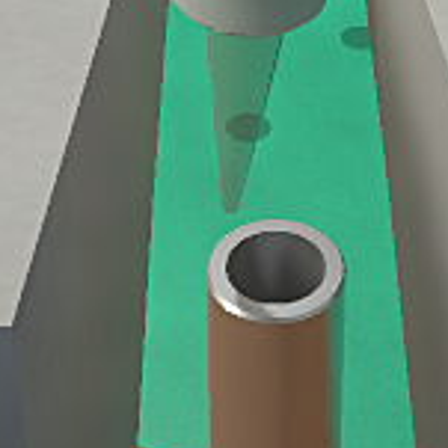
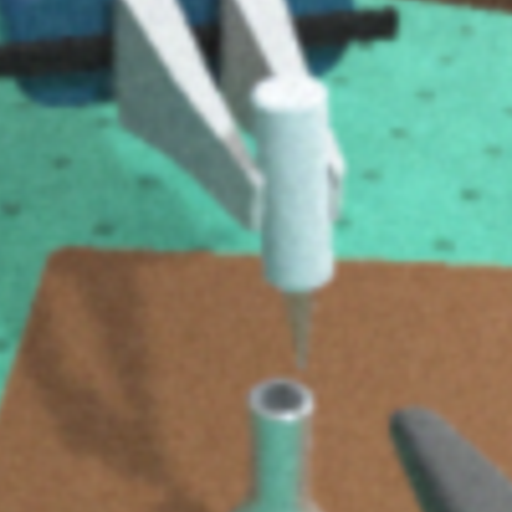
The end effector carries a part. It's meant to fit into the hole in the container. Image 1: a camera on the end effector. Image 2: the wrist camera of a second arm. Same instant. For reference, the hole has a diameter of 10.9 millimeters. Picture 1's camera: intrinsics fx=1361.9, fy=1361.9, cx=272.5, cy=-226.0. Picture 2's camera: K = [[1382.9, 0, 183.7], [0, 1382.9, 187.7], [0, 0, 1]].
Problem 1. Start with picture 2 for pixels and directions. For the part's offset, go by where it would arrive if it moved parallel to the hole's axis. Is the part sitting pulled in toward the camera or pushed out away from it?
Pushed out away from the camera, 1.2 mm.
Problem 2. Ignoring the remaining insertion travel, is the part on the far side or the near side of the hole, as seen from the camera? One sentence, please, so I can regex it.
It is on the far side.
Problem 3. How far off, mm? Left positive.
-4.7 mm
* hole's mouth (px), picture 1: [275, 266]
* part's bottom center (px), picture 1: [230, 207]
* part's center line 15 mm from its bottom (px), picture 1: [239, 93]
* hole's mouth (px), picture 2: [281, 398]
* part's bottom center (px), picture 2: [302, 370]
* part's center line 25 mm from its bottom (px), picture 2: [298, 280]
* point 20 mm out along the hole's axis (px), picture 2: [283, 328]
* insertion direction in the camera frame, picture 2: [0.01, 0.87, 0.50]
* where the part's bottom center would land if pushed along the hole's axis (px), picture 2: [301, 396]
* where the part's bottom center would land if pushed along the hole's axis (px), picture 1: [230, 263]
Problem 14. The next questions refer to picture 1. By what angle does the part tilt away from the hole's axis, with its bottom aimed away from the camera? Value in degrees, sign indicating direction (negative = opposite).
1
